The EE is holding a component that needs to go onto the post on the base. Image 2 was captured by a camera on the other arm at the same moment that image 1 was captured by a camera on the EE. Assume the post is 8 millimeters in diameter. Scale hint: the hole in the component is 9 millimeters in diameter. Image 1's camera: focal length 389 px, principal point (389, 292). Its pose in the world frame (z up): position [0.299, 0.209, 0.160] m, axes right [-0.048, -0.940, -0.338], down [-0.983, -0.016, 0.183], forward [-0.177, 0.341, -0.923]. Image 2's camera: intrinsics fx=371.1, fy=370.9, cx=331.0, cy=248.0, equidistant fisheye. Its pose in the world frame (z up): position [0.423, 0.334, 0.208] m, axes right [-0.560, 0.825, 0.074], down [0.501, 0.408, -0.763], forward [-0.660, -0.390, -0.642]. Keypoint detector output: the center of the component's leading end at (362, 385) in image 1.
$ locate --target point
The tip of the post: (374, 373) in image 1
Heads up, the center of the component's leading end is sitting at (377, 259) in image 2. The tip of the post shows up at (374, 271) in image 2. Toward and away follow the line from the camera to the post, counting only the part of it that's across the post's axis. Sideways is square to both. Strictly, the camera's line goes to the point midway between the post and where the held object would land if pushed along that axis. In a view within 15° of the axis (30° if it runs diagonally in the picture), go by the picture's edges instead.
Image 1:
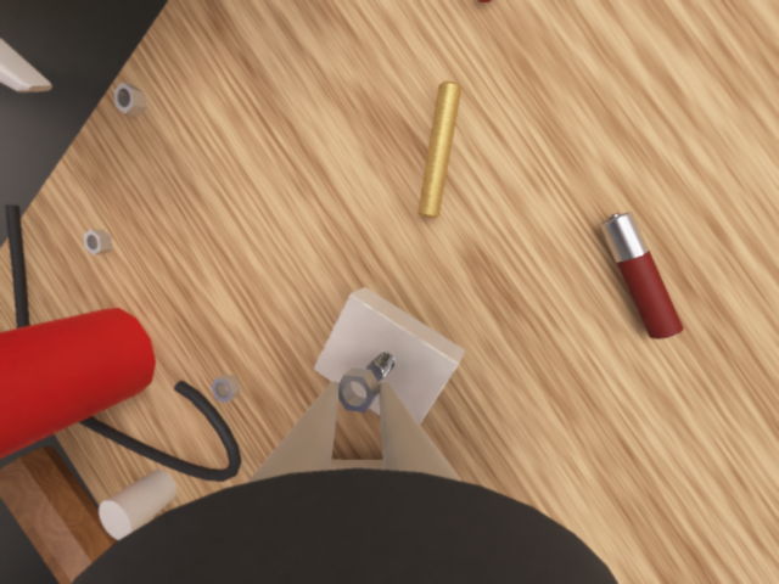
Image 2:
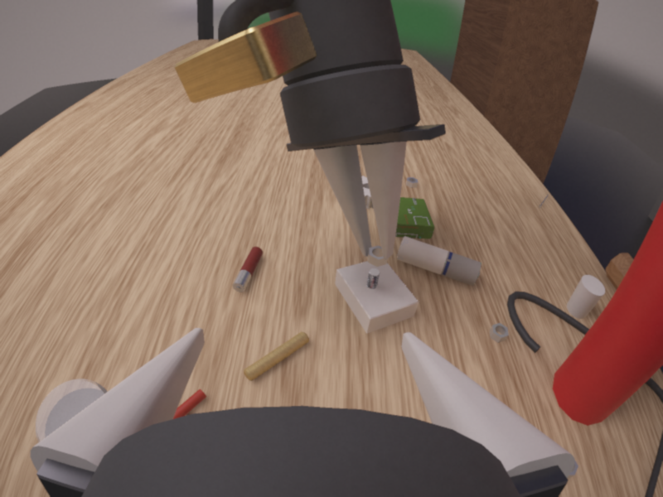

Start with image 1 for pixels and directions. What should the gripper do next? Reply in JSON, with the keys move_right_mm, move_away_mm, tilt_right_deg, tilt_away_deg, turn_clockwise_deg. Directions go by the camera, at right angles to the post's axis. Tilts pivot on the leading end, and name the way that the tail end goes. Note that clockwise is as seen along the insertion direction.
{"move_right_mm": -0.1, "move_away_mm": -0.1, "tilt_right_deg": 0, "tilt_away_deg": 0, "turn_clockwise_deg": 0}
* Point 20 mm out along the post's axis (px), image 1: (351, 396)
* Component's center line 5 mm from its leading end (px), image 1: (356, 391)
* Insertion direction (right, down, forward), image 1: [0.34, -0.18, 0.92]
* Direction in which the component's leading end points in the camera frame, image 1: [0.34, -0.18, 0.92]
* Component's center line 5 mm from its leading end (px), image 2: (378, 254)
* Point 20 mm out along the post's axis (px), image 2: (379, 250)
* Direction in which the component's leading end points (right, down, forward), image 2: [-0.07, 0.76, 0.64]
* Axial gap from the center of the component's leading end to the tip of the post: 11.1 mm
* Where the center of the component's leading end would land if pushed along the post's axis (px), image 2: (374, 271)
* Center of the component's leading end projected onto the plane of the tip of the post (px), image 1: (374, 373)
